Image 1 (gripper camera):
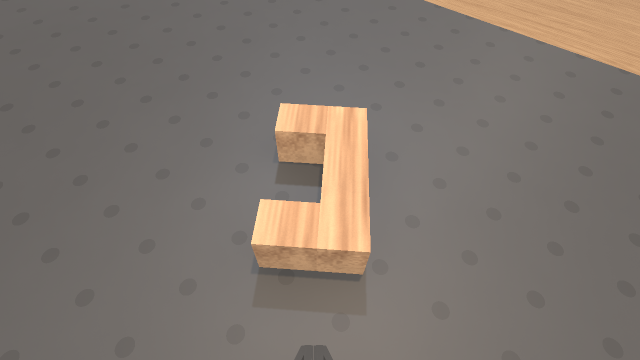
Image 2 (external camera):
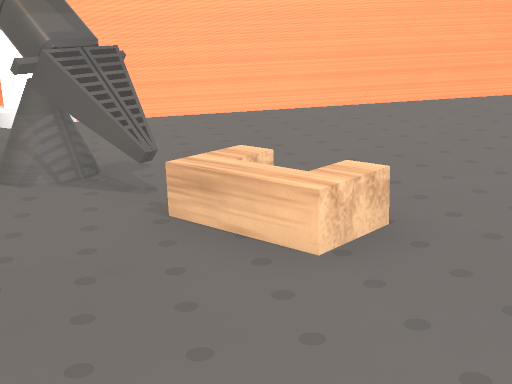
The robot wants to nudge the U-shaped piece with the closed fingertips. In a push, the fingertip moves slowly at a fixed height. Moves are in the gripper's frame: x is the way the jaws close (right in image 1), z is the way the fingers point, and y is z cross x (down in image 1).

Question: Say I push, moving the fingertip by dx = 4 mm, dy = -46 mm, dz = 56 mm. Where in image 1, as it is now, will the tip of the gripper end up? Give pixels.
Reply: (320, 213)

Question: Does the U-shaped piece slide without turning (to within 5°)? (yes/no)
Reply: yes

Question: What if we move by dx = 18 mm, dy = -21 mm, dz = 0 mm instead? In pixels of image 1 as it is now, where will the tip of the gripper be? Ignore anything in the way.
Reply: (354, 312)

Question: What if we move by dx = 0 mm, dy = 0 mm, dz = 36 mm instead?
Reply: (313, 305)

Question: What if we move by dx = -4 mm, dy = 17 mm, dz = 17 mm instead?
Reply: (305, 356)

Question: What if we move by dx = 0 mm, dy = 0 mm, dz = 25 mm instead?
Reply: (313, 317)
